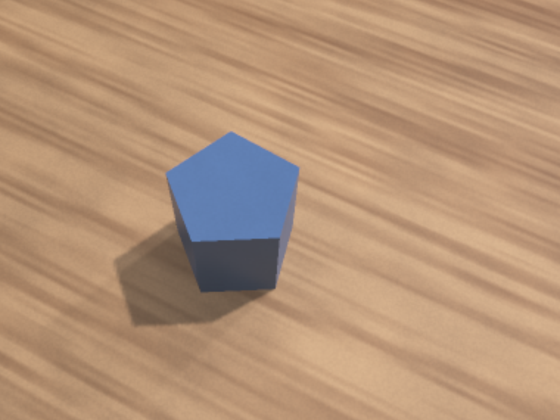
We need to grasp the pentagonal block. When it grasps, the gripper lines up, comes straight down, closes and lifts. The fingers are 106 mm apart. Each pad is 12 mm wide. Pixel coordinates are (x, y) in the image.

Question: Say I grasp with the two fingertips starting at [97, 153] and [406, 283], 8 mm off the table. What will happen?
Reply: It's held firmly, and lifts cleanly.
